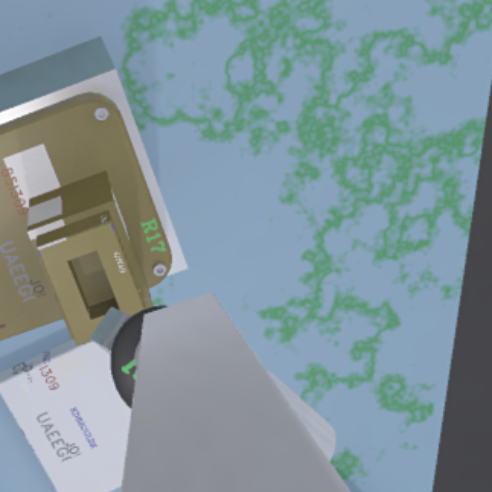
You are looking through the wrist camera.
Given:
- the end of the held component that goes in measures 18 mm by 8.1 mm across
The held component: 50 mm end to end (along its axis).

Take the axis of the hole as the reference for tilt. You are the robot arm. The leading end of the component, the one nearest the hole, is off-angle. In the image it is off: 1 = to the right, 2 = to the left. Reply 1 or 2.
2
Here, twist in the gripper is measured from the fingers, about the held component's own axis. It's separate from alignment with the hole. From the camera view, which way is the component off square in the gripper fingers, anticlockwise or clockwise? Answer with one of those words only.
anticlockwise
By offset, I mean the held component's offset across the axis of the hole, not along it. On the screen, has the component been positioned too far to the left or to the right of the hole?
It has been positioned too far to the right.
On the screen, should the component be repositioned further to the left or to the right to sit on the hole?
It should be repositioned further to the left.
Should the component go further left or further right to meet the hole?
left
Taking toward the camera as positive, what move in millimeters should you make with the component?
-6 mm
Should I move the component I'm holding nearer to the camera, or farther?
I should move it farther.
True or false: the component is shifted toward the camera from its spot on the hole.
True
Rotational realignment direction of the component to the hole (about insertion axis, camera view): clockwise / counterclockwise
clockwise
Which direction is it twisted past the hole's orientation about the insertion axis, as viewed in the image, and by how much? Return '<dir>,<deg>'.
counterclockwise,27
